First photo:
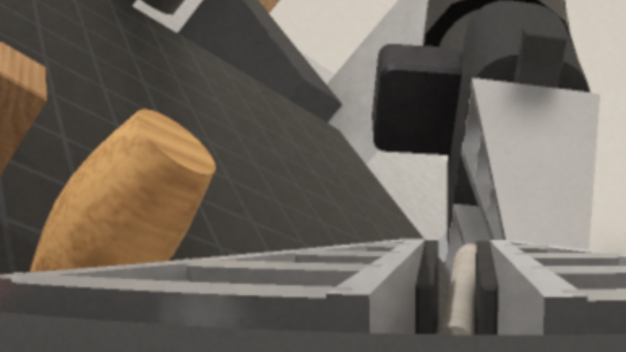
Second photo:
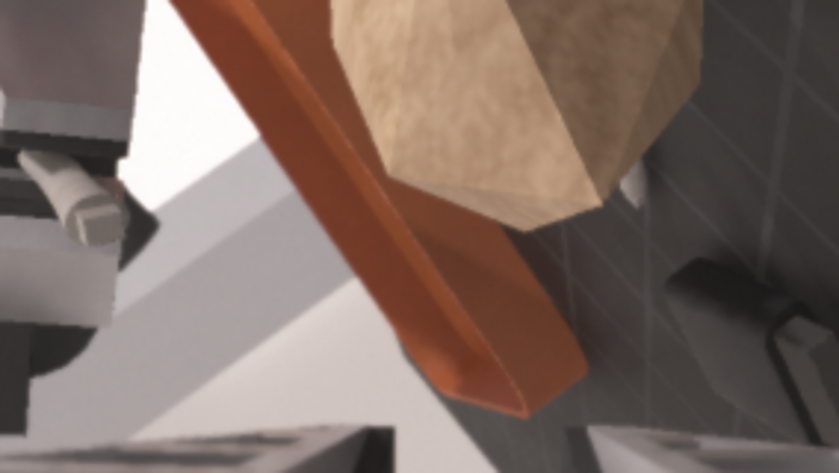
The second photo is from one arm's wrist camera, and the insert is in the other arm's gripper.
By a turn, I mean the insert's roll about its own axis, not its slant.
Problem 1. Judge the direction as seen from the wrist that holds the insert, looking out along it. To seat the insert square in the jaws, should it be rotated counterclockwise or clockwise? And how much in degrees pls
17 degrees counterclockwise
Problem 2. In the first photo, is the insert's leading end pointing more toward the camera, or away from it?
away
